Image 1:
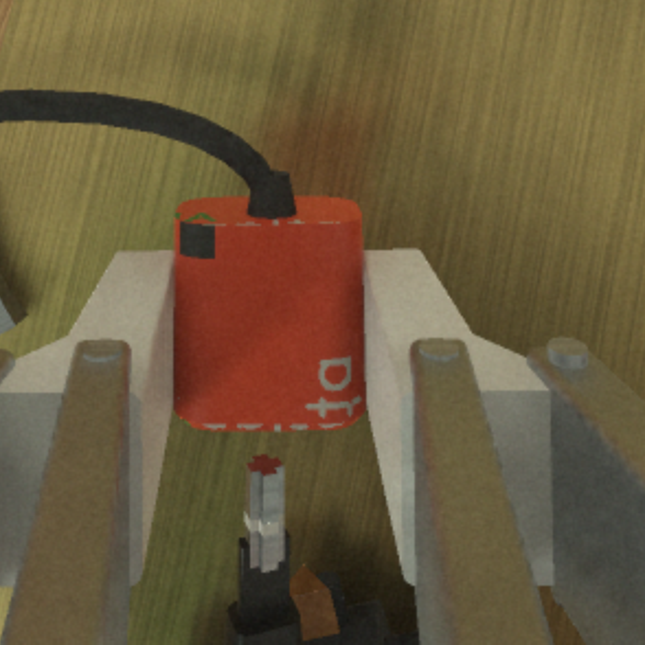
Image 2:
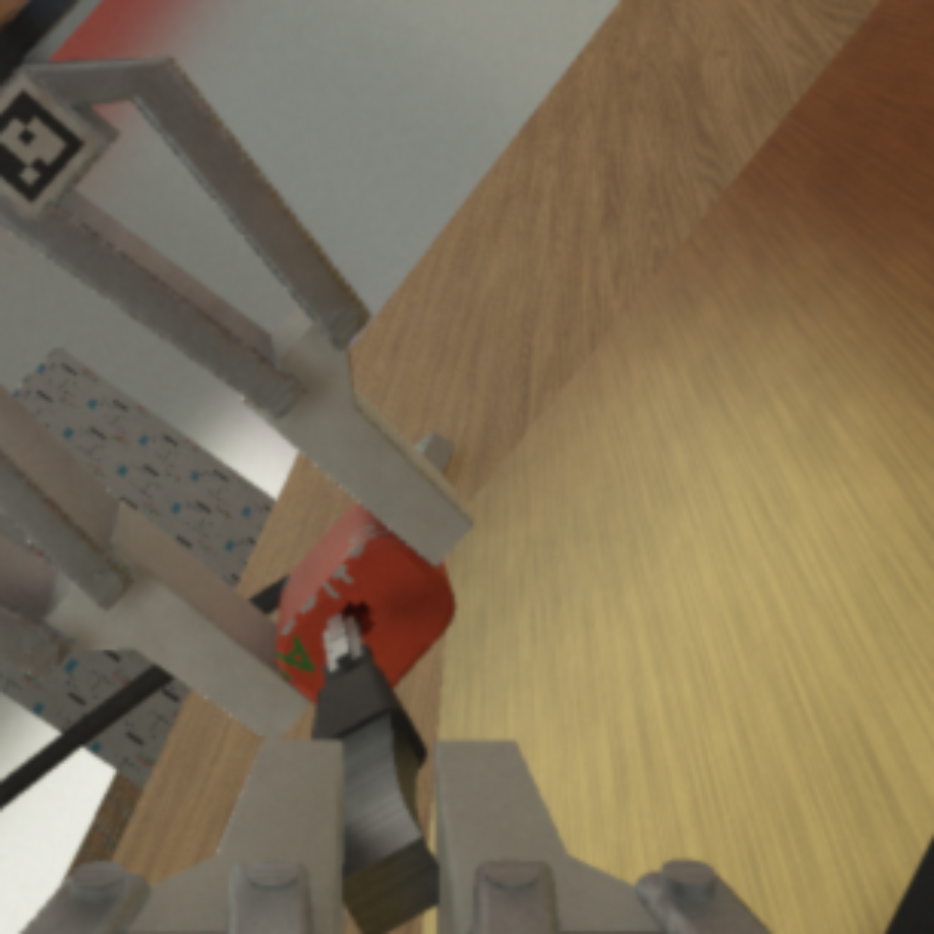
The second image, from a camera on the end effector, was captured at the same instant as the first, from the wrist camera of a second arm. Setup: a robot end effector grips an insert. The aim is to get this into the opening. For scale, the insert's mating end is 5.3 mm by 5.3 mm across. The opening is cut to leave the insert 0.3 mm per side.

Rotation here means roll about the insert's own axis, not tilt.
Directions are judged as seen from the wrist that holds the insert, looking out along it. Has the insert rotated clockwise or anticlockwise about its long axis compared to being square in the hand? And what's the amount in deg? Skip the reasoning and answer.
27.2 degrees anticlockwise
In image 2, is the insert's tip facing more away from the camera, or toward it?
Away
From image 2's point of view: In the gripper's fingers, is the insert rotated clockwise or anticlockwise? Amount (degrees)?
27.2 degrees anticlockwise
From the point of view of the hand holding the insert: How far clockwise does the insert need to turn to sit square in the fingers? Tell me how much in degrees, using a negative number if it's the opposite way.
27.2
